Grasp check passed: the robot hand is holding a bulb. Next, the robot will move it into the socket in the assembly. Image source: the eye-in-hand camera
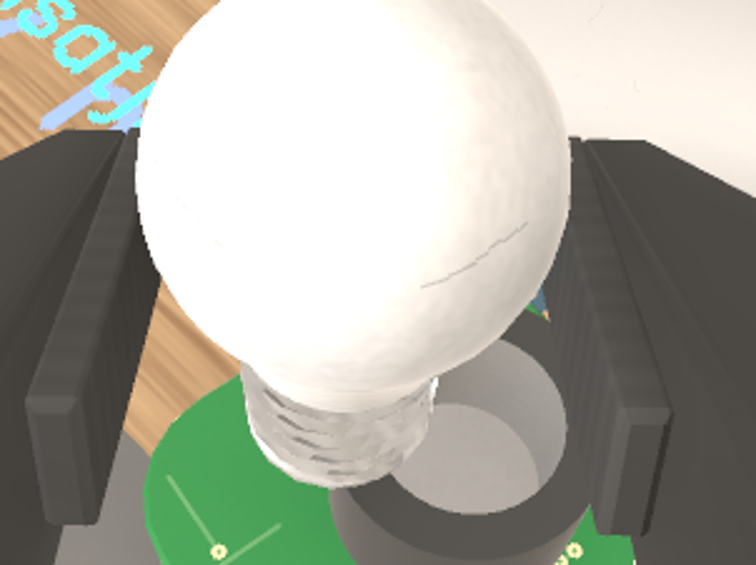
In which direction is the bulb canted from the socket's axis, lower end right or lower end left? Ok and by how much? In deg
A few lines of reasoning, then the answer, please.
Lower end at (337, 402)
30 mm back along its center line: (354, 163)
If it were straight, that would be at (336, 174)
The difference has a component of 15.7 px right
At about 19.23 px/mm, that's 15.7 / 19.23 = 0.8 mm
Its upper end leans asin(0.8 / 30) = 2° that way, so its lower end points left
Answer: Left, 2°

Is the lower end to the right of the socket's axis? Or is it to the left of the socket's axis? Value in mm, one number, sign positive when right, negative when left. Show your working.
Lower end at (337, 402), socket at (469, 419)
Gap along the axis ≈ 1.5 mm
Pushed straight in, it lands at (337, 410)
Its miss has a component of 131.8 px left
Scale that way ≈ 13.38 px/mm
Offset = 131.8 / 13.38 = 9.9 mm
Answer: -9.9

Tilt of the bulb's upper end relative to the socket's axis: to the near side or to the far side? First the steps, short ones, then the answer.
If it were straight, the bulb would be seen about 23° from end-on
It's seen about 25° from end-on
Its upper end leans 25 - 23 = 2° to the far side, so its lower end points to the near side
Answer: Far side

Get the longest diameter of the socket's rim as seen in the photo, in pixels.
196 px

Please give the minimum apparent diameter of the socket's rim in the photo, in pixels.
178 px

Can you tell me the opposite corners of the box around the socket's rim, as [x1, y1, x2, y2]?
[372, 333, 566, 514]

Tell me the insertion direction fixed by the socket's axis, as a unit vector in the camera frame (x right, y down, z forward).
[-0.01, 0.49, 0.87]

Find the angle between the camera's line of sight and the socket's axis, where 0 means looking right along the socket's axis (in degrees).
23°

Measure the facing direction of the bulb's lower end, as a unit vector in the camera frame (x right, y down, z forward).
[-0.04, 0.51, 0.86]
